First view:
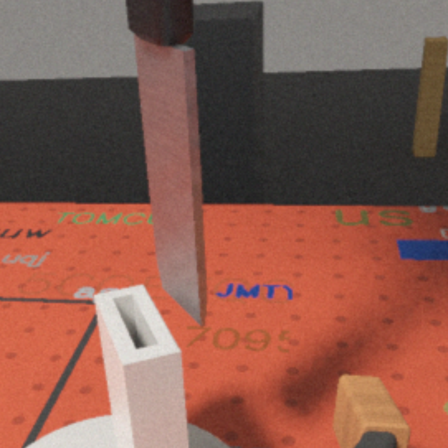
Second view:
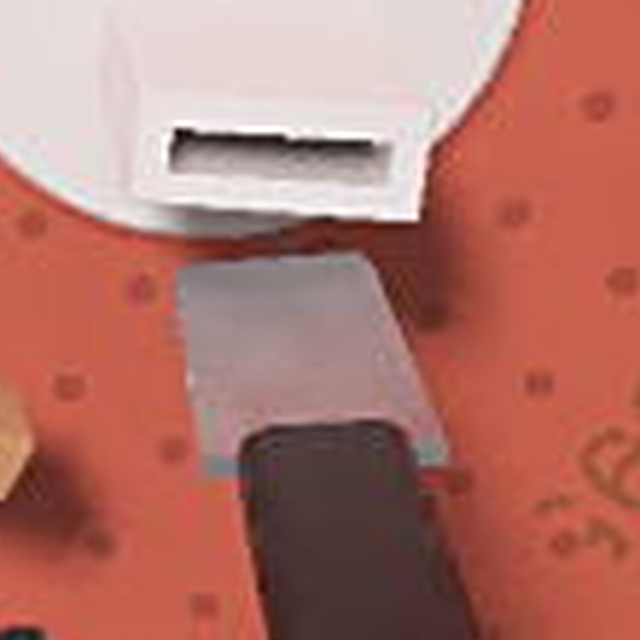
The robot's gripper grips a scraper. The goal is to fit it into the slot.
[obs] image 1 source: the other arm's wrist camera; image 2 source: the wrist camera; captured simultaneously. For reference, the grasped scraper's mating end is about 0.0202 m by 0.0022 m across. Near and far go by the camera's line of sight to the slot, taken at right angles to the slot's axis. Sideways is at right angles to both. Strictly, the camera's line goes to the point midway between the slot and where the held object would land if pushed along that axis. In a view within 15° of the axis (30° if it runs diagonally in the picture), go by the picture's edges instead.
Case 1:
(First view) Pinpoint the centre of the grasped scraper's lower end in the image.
(183, 306)
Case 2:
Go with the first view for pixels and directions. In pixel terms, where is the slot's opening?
(134, 319)
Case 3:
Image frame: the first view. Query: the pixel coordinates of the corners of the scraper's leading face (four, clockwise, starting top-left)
(162, 288), (166, 287), (205, 325), (201, 327)
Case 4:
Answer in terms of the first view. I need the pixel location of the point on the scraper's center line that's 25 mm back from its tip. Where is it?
(175, 207)
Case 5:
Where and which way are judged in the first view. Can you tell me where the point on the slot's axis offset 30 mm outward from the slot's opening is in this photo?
(119, 195)
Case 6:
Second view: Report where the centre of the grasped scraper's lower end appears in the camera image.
(267, 263)
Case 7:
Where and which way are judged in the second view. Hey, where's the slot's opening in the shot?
(279, 157)
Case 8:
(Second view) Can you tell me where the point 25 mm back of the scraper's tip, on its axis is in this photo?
(287, 336)
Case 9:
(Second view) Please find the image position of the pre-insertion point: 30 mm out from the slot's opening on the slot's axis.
(320, 242)
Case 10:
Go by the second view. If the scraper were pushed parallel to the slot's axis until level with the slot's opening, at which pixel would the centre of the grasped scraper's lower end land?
(266, 261)
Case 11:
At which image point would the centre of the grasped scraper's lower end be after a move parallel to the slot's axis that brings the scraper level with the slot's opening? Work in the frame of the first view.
(183, 308)
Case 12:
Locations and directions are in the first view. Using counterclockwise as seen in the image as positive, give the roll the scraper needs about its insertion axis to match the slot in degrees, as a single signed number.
-10
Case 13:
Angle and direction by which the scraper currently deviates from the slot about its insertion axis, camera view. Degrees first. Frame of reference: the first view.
10° counterclockwise
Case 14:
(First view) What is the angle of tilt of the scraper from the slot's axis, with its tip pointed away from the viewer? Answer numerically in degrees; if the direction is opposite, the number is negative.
+3
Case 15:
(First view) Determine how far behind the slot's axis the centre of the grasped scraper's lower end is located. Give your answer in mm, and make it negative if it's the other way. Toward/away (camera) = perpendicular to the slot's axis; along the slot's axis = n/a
+2.8
